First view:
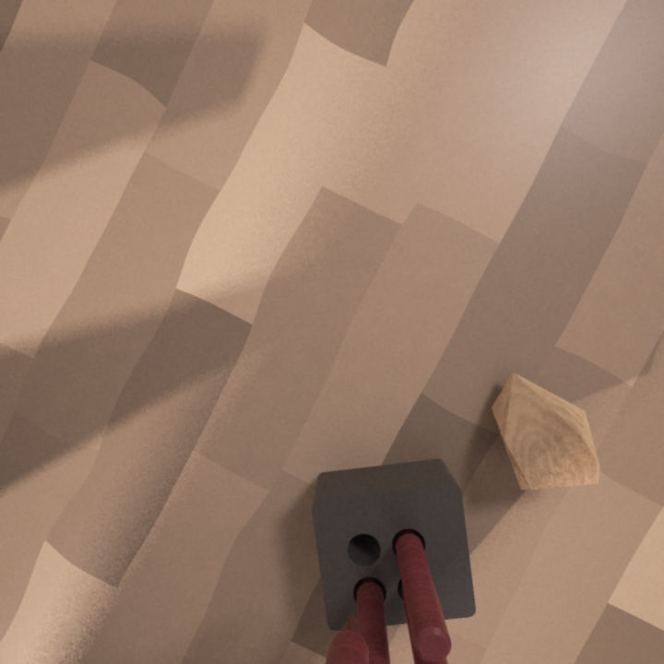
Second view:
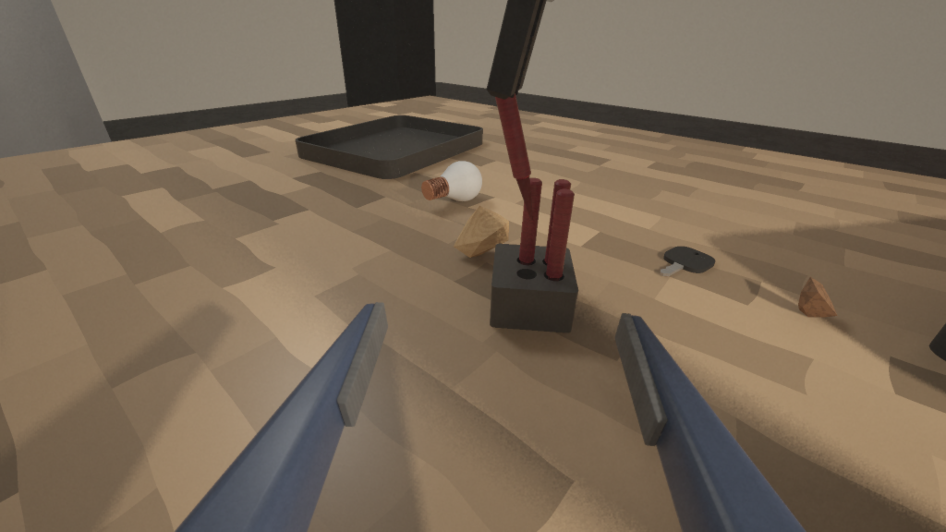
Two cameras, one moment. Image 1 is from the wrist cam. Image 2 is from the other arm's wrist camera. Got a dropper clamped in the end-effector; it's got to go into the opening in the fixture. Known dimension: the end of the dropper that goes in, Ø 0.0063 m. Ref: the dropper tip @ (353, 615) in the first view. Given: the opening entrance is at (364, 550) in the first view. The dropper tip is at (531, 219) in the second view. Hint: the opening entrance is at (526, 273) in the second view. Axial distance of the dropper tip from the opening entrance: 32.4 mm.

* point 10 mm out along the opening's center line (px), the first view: (364, 567)
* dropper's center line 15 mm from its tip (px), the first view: (350, 639)
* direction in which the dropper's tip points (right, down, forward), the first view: [0.09, 0.22, 0.97]
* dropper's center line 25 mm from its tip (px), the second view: (520, 168)
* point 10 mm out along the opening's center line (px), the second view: (528, 257)
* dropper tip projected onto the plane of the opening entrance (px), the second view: (525, 277)
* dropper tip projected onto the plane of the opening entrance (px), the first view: (352, 549)
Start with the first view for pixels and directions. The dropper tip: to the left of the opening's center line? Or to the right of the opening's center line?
left
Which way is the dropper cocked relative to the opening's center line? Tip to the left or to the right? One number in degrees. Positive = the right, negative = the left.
2.3
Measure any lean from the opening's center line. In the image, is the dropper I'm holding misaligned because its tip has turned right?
Yes
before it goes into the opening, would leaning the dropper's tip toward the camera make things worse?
no
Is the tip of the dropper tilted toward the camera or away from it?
away
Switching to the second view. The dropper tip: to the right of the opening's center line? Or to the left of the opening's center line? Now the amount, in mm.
0 mm
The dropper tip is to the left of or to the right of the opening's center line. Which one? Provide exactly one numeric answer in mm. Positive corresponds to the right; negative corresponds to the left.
0
